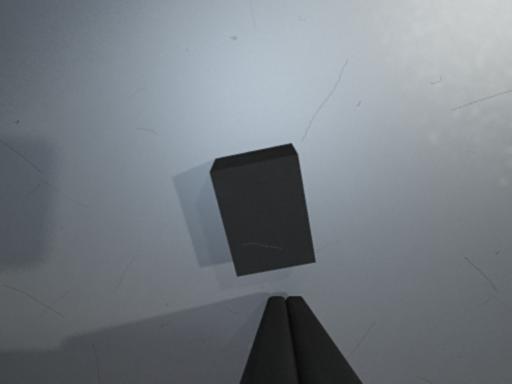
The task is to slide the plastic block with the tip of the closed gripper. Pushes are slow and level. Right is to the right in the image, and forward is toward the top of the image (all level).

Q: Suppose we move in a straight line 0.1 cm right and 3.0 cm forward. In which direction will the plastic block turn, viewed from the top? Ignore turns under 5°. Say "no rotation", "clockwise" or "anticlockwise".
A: anticlockwise

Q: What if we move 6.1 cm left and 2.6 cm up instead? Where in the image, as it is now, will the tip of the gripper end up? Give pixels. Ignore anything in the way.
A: [66, 377]

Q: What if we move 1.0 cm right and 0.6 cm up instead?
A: [317, 322]

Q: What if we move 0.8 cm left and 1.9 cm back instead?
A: [262, 353]
